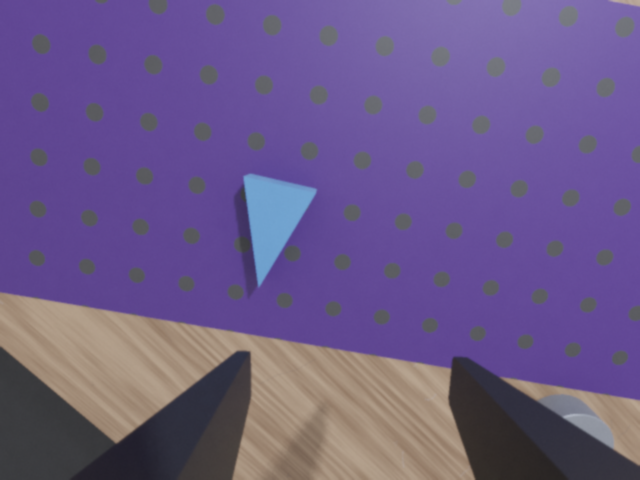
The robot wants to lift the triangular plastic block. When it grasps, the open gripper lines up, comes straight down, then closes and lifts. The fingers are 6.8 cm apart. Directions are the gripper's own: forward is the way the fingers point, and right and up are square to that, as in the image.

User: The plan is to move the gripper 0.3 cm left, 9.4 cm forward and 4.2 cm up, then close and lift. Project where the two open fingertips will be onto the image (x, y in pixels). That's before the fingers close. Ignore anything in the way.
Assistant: [275, 208] and [401, 211]

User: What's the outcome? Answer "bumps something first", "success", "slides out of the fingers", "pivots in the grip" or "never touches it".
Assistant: bumps something first

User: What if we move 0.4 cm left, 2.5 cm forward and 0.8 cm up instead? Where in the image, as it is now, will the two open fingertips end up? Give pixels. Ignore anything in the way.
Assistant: [251, 321] and [422, 325]

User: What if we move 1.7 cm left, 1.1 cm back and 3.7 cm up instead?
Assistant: [187, 280] and [416, 286]

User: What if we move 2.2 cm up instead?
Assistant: [250, 311] and [456, 317]

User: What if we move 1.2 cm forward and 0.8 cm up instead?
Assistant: [256, 334] and [442, 340]

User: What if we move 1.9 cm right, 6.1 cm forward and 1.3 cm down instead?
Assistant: [312, 330] and [451, 333]

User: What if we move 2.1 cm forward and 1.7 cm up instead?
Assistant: [260, 304] and [438, 309]

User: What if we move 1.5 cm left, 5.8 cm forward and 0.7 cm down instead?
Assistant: [241, 319] and [381, 323]

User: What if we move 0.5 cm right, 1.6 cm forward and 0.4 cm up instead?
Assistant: [272, 340] and [452, 345]
